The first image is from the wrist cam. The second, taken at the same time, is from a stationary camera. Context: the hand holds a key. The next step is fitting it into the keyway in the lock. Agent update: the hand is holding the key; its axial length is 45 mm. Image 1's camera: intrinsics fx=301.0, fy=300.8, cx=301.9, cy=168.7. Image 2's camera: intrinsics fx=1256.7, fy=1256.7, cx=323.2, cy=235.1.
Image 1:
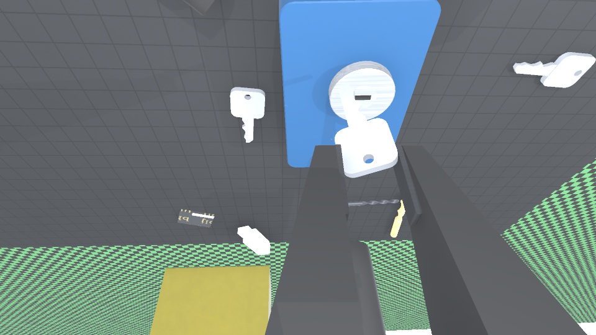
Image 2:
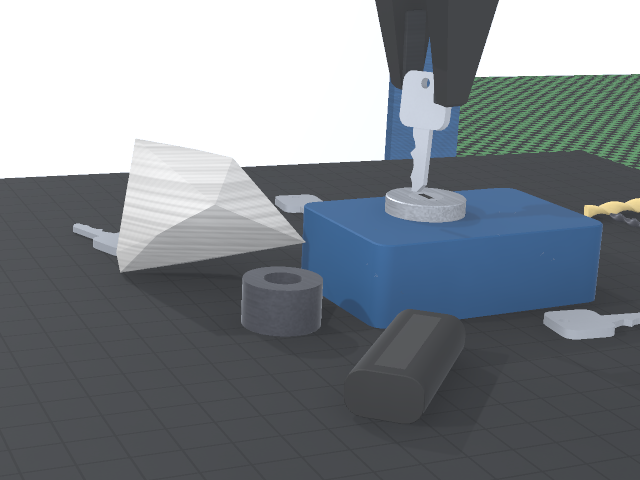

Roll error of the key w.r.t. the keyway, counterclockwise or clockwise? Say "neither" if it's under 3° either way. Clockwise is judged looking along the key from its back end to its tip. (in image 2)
counterclockwise
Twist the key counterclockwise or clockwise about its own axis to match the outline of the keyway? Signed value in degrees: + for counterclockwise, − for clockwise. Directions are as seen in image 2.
-20.7
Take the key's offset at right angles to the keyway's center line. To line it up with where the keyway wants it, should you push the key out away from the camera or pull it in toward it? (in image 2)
Push out
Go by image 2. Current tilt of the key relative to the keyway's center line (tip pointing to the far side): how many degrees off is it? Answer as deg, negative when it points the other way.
-7.5
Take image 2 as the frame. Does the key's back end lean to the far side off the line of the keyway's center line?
yes
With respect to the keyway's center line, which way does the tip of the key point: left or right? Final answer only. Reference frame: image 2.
left
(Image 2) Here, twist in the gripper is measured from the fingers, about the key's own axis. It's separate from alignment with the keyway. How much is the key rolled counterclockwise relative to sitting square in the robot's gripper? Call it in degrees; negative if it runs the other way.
20.0
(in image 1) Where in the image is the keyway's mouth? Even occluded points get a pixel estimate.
[362, 97]
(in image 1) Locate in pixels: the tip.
[346, 85]
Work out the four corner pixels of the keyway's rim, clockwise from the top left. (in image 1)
[354, 95], [371, 95], [370, 99], [353, 100]
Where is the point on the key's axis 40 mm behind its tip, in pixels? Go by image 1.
[368, 159]
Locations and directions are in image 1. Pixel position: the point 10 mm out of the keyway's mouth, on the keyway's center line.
[366, 111]
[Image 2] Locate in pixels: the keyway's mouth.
[426, 196]
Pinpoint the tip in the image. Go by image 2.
[415, 191]
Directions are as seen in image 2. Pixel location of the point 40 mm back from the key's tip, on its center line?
[428, 85]
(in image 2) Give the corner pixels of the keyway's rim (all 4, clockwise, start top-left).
[417, 194], [423, 193], [434, 198], [428, 199]
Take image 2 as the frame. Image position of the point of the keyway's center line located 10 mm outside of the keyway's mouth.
[427, 171]
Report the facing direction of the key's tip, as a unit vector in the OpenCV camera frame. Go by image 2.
[-0.10, 0.98, 0.14]
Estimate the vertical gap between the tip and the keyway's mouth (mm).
4.9 mm
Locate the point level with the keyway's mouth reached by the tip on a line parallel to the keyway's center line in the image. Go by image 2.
[415, 204]
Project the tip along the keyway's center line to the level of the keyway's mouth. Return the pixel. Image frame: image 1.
[345, 78]
